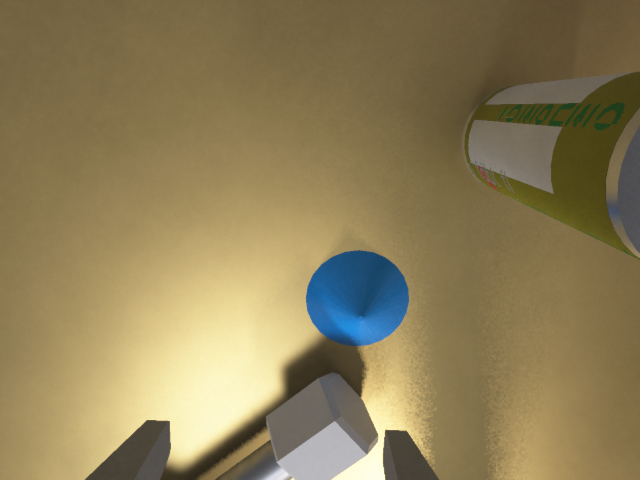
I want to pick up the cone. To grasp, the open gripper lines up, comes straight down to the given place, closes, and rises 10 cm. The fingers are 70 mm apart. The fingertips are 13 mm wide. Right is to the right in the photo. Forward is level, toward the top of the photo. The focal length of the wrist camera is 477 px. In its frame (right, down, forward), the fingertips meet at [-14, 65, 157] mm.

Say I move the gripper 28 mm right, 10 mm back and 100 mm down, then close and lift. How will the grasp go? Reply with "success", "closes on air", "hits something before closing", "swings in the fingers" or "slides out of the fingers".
slides out of the fingers

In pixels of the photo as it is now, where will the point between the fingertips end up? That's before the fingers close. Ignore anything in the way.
[347, 330]

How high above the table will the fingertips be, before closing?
16 mm
